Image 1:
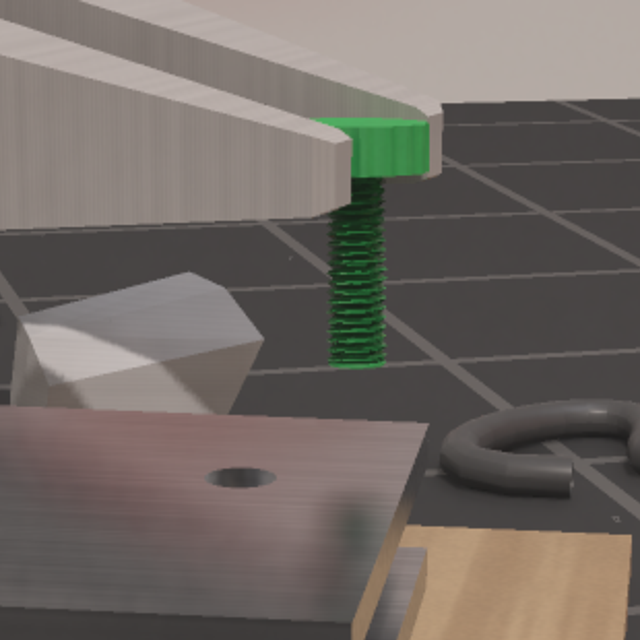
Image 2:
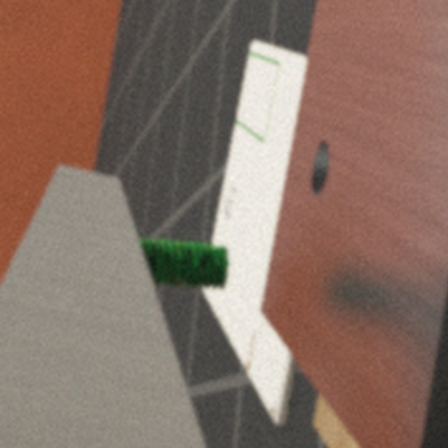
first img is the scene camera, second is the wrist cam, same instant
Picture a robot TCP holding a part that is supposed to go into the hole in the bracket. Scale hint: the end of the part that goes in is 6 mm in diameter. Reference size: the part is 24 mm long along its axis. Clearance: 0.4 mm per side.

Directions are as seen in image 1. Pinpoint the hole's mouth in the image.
(240, 477)
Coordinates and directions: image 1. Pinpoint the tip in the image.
(356, 364)
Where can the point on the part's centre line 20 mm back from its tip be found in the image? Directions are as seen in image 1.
(356, 162)
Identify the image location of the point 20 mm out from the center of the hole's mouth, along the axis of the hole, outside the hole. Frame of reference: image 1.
(238, 270)
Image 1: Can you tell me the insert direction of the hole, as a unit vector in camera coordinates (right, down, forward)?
[-0.02, 0.96, 0.29]
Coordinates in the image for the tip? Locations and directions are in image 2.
(224, 267)
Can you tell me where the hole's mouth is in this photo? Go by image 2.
(320, 168)
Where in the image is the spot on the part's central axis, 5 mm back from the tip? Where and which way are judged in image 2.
(187, 264)
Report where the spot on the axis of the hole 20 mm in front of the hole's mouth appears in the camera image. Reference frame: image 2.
(164, 139)
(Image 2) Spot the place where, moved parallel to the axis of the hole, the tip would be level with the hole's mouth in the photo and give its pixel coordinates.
(279, 277)
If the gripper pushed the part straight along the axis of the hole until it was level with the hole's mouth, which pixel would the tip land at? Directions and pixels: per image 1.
(356, 437)
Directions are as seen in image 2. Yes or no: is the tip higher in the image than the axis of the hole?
no
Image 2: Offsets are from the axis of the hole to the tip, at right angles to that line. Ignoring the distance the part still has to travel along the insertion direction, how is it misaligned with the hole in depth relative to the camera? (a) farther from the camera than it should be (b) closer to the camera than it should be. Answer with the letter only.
a
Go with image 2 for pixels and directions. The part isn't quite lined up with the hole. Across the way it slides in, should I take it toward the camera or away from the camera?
toward
